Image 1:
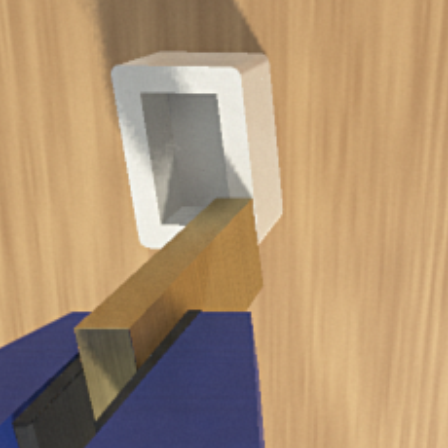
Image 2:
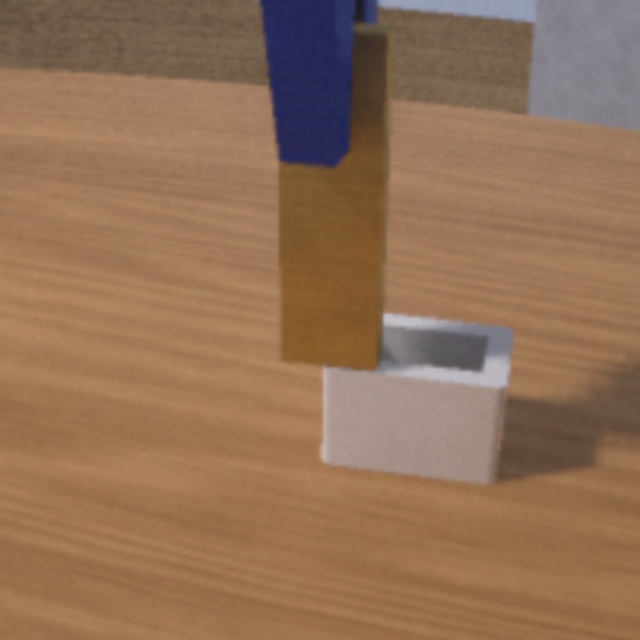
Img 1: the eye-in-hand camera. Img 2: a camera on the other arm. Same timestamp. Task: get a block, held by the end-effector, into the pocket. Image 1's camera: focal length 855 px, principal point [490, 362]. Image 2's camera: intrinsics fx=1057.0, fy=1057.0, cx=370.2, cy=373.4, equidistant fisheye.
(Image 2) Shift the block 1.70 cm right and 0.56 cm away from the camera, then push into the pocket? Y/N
Yes. It's already straight, so go ahead.

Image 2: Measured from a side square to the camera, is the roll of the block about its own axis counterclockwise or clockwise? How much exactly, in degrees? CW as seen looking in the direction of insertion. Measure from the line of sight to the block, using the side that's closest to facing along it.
Clockwise, 11°
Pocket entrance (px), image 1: [188, 161]
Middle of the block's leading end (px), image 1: [240, 242]
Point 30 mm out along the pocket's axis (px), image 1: [127, 204]
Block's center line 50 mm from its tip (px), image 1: [150, 349]
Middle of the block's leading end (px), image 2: [332, 357]
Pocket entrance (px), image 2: [421, 346]
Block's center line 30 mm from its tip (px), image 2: [333, 210]
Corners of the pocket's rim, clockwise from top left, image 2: [364, 322], [489, 336], [482, 372], [350, 357]
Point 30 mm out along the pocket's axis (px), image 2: [429, 202]
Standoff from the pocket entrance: 0.02 cm
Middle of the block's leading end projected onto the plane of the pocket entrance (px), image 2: [332, 358]
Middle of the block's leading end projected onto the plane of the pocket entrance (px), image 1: [240, 242]
